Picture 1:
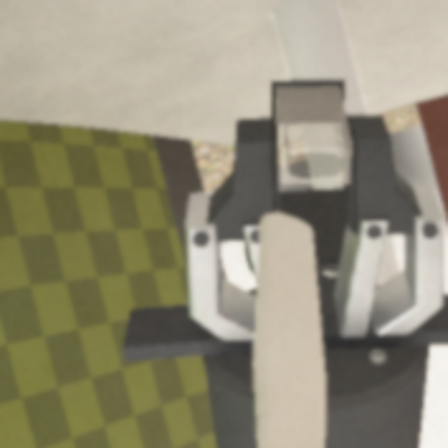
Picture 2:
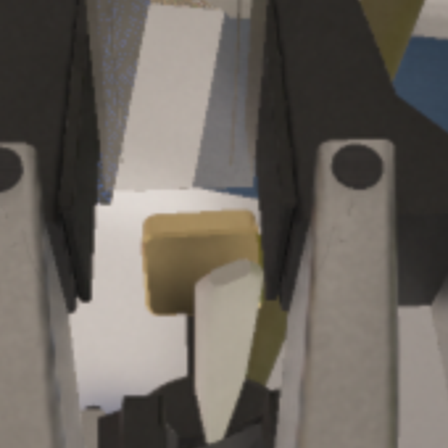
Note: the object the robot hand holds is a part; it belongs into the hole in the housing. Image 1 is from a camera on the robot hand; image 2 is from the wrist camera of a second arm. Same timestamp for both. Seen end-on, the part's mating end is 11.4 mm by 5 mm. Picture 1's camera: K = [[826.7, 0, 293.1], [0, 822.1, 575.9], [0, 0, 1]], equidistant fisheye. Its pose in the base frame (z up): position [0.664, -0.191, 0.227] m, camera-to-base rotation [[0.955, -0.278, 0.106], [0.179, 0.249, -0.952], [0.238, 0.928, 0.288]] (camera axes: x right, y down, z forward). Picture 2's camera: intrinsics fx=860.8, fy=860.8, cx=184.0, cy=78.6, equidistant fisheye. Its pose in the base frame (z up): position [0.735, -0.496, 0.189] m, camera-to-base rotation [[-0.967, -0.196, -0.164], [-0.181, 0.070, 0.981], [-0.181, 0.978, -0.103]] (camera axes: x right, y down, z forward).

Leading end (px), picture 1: (286, 222)
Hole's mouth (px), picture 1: (315, 165)
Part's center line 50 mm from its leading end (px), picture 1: (288, 335)
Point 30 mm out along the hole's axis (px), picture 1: (322, 233)
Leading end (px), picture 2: (230, 272)
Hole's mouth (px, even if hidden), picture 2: (177, 157)
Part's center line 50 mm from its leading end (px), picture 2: (221, 366)
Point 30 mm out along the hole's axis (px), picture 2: (179, 292)
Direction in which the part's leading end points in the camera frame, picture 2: [-0.01, -0.59, -0.81]
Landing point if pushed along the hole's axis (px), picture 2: (239, 134)
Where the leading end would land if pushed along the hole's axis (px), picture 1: (282, 154)

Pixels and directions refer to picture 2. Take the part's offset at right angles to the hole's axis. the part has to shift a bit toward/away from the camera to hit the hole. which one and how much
toward, 4 mm

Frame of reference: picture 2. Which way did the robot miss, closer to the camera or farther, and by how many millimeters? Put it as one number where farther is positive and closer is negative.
+4 mm

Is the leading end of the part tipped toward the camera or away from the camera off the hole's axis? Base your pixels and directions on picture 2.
Toward

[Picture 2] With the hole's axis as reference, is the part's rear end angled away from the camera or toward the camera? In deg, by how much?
Away, 12.1 deg

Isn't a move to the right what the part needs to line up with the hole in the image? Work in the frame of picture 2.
No

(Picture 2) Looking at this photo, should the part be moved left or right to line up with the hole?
It should be moved left.

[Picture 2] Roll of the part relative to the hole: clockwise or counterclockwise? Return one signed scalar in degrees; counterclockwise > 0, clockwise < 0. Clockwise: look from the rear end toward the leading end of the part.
-21.2

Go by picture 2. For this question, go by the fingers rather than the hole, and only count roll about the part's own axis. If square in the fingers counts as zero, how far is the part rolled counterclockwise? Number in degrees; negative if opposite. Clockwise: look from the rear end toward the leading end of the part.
-21.6

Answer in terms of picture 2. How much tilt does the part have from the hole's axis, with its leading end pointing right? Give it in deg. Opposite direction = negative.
-0.1
